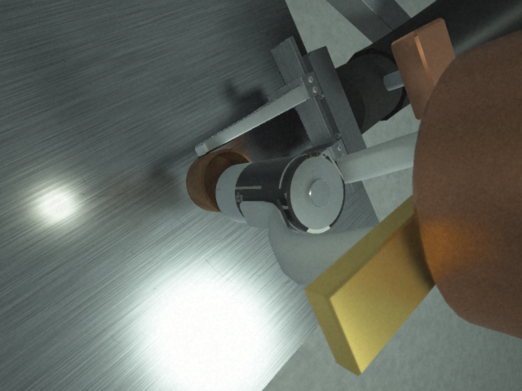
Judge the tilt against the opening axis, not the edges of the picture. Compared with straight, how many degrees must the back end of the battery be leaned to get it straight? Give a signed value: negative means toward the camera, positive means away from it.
-2°

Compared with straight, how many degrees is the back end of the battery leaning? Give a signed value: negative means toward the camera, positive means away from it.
+2°

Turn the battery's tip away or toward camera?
away

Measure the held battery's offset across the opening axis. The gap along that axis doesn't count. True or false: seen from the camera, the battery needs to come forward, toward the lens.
True

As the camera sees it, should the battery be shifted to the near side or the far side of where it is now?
the near side

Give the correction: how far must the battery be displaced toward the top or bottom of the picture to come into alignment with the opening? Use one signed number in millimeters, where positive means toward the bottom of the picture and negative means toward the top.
-7.6 mm
